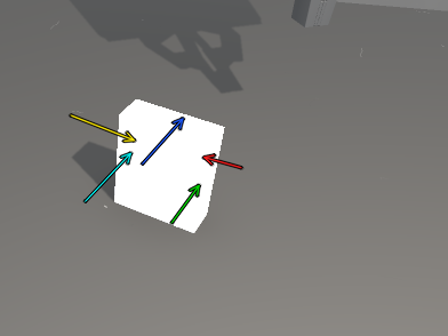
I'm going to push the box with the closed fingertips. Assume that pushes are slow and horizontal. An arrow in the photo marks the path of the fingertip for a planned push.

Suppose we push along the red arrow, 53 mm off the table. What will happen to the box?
It slides along with almost no turn.
